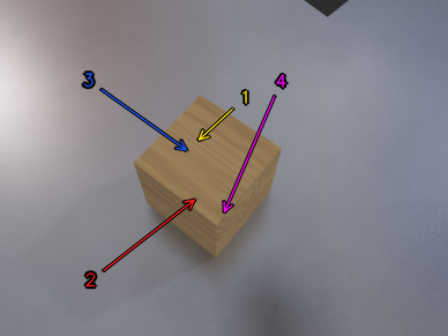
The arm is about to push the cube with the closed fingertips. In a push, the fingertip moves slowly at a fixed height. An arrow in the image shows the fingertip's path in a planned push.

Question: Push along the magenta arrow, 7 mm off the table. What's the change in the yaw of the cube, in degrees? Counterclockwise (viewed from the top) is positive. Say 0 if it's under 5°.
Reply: -55
